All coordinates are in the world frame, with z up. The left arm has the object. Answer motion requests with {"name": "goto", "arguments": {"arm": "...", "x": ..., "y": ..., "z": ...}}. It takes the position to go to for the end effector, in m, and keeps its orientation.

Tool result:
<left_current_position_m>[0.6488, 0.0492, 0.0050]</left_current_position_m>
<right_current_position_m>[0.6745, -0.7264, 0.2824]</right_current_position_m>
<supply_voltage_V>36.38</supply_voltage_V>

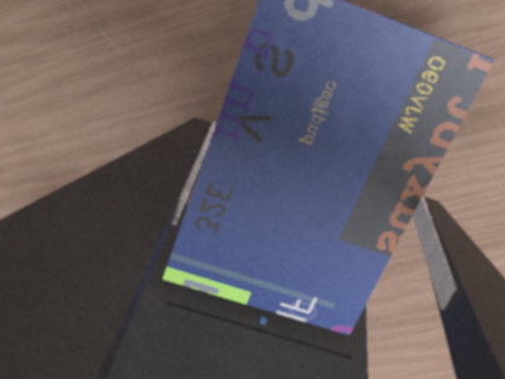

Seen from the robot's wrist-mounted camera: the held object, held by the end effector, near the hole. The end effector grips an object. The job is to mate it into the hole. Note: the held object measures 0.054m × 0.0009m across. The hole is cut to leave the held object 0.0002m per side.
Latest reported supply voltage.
36.38 V
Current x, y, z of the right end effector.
[0.6745, -0.7264, 0.2824]
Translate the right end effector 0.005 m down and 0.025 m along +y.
{"name": "goto", "arguments": {"arm": "right", "x": 0.6745, "y": -0.7014, "z": 0.2774}}
